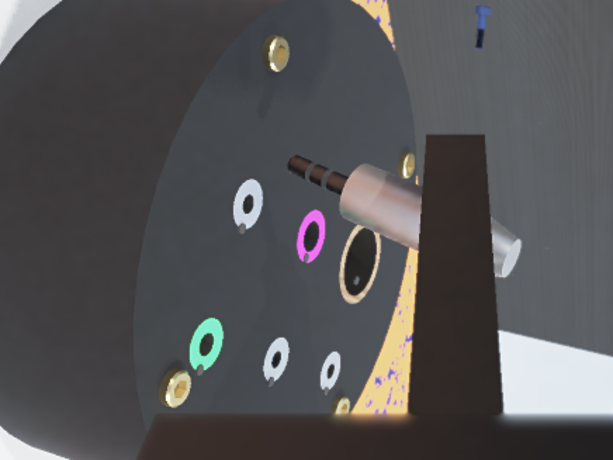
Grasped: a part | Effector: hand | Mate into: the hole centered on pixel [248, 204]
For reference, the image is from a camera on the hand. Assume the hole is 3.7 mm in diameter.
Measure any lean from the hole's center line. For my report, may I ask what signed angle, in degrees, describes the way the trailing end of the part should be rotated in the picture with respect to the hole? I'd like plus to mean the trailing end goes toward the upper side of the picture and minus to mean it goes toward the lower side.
+11.3°
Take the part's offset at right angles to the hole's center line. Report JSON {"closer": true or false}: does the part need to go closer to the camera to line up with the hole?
{"closer": false}
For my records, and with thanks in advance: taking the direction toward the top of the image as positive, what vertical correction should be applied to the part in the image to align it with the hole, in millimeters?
-8.8 mm
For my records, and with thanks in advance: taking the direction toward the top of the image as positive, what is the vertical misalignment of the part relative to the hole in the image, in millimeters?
+8.8 mm
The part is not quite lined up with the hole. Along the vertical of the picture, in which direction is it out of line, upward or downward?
Upward
